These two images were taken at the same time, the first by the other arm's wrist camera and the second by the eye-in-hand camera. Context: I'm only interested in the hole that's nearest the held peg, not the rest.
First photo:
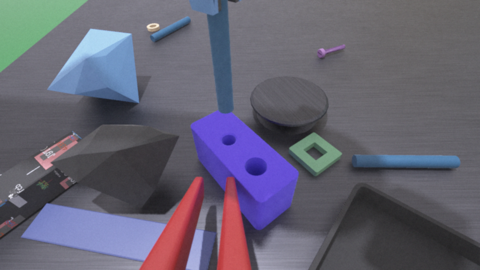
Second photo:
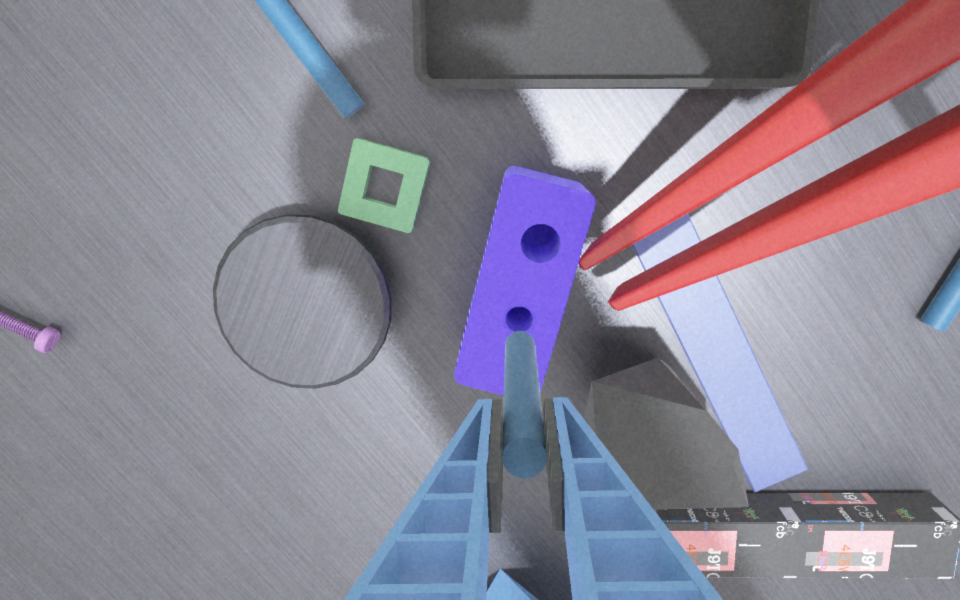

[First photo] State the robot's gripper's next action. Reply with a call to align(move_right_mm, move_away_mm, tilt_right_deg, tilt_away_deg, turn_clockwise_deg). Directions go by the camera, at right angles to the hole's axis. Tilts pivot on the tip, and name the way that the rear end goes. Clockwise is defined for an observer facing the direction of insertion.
align(0.0, 0.0, 0, 0, 0)
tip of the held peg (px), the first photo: (225, 108)
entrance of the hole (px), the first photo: (228, 139)
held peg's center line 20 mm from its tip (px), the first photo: (223, 76)
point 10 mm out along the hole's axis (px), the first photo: (227, 127)
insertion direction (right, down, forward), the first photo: [0.03, 0.69, 0.72]
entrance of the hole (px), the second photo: (519, 320)
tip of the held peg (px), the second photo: (520, 345)
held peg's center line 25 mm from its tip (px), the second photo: (521, 377)
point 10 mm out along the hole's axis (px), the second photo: (519, 329)
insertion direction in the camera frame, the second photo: [0.05, -0.26, 0.96]
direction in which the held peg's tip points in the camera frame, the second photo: [0.04, -0.26, 0.97]
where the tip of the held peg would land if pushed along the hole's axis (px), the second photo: (519, 320)
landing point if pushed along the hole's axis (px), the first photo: (228, 139)
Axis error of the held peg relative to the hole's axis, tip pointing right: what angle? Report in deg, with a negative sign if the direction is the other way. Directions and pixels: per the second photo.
0
